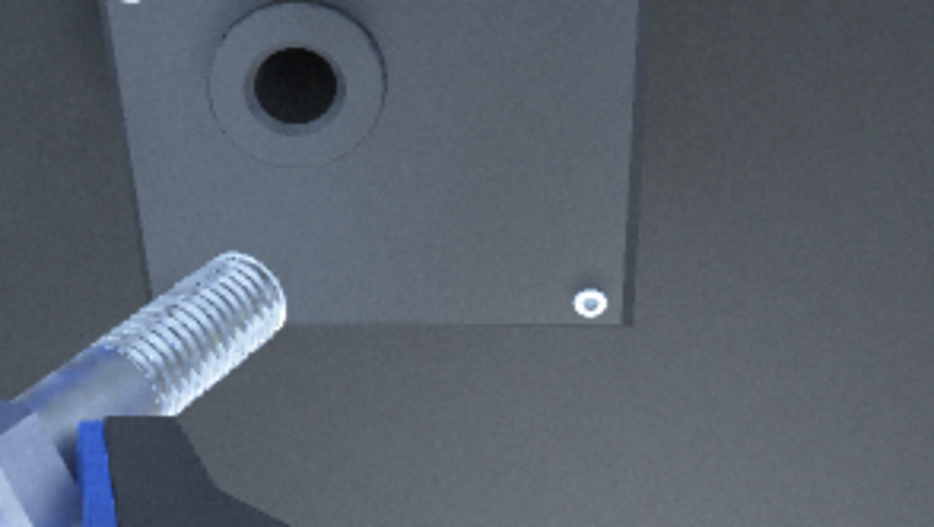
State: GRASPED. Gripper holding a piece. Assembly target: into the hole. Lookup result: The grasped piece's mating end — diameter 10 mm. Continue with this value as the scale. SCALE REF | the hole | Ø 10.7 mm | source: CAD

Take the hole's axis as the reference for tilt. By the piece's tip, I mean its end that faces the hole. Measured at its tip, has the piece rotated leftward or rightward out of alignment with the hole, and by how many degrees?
Rightward, 22°
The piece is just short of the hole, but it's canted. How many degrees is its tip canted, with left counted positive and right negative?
-22°
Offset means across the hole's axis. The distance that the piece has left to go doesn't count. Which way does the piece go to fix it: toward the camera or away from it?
Toward the camera, 4 mm.
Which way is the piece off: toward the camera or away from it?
Away from the camera, 4 mm.
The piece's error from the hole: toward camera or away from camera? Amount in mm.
Away from camera, 4 mm.
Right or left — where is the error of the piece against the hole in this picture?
Right
